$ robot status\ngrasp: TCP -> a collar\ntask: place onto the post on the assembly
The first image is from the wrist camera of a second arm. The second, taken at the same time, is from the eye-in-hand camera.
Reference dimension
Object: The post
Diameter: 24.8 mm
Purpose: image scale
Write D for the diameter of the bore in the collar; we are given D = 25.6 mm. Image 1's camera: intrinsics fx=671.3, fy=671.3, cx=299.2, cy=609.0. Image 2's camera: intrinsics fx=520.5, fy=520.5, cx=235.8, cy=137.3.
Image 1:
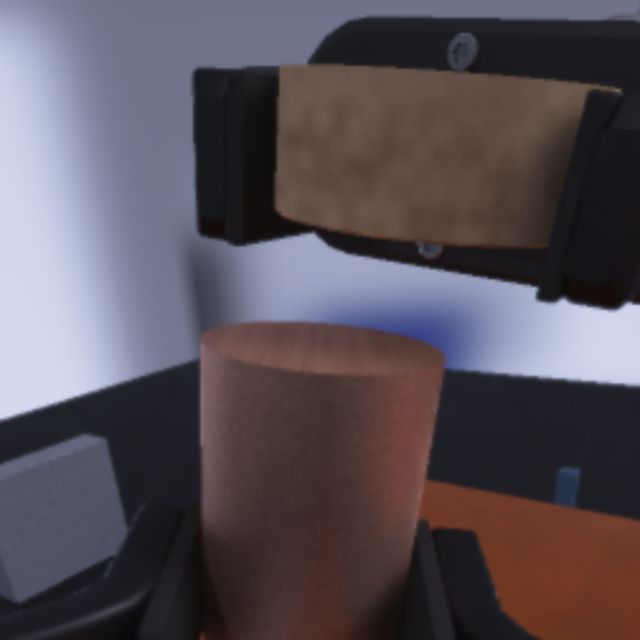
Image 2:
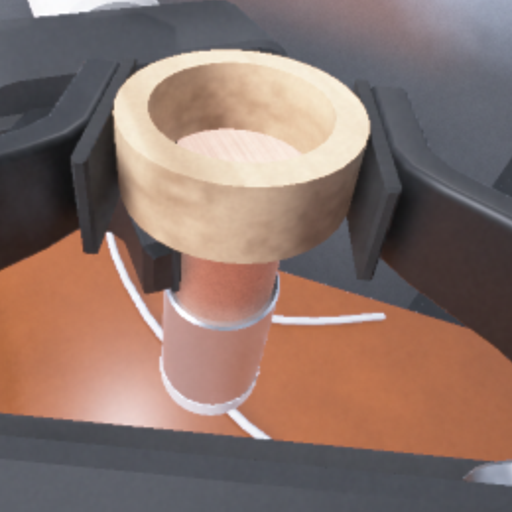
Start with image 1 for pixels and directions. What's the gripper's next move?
Tilt the collar's tail end 5 degrees away from the camera, pivoting on its leading end. Move the collar 9 mm left and 18 mm toward the camera. Then push it straight on.
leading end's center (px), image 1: (425, 220)
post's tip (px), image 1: (323, 344)
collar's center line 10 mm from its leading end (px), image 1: (441, 111)
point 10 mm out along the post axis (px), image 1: (332, 231)
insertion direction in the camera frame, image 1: [-0.07, 0.84, 0.54]
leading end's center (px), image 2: (235, 177)
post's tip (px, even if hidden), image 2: (241, 148)
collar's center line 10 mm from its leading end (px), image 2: (241, 121)
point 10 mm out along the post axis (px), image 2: (247, 106)
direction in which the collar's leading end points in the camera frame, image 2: [-0.07, 0.82, 0.57]
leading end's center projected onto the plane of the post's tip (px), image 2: (228, 225)
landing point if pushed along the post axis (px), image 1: (409, 323)
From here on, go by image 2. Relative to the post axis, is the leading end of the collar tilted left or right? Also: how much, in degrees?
right, 2 degrees
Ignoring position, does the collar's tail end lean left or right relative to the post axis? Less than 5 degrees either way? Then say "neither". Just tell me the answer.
neither
